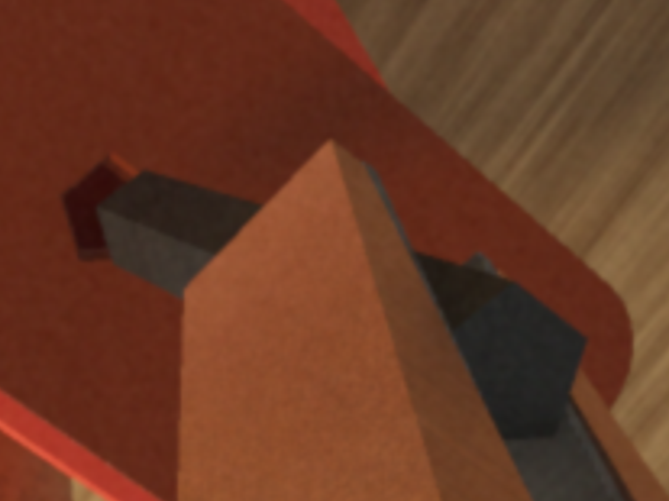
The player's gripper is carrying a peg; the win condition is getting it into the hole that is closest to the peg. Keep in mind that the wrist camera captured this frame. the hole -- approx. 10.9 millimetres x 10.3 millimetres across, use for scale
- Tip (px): (143, 221)
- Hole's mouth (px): (111, 211)
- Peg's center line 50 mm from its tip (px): (363, 309)
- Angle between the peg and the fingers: 24 deg
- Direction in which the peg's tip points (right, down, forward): [-0.22, -0.09, 0.97]
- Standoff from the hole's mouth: 8 mm
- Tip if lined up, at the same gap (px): (144, 219)
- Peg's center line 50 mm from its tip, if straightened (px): (457, 294)
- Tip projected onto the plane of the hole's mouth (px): (110, 213)
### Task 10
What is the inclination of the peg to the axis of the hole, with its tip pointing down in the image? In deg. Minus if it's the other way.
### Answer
-3
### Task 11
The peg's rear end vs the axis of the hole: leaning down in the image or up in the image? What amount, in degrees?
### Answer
Down, 3 deg
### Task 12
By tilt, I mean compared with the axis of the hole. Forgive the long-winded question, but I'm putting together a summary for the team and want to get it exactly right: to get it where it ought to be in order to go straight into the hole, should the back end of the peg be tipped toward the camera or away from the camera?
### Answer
Away
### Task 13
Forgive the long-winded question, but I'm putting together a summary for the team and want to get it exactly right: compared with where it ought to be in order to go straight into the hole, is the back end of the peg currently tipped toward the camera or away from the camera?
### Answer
Toward
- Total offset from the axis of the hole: 0 mm
